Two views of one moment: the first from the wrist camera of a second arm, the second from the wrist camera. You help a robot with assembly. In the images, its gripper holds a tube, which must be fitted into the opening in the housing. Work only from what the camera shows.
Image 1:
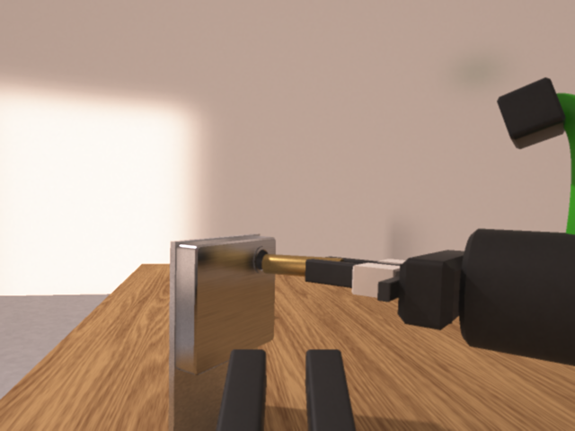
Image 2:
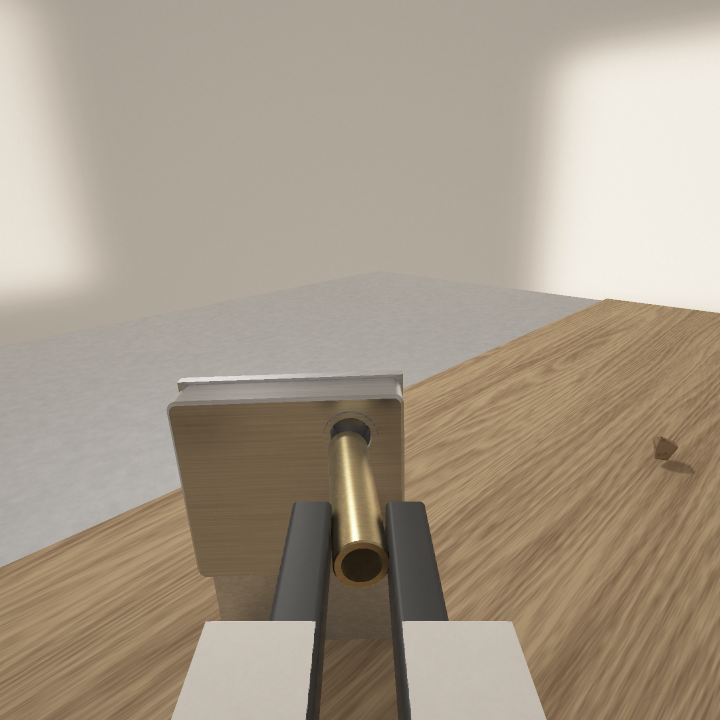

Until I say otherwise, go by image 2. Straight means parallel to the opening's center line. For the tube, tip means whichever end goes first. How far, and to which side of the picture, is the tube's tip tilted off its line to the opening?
4.6° to the left
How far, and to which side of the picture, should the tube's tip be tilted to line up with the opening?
4.6° to the right
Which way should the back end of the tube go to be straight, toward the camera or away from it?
Away from the camera, by 2.0°.
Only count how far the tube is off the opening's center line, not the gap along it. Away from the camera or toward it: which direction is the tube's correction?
Toward the camera.
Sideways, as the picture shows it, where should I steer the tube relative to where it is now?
Further right
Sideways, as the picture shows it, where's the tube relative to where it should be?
Too far left
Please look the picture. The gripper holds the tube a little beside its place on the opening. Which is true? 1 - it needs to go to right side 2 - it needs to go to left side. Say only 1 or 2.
1
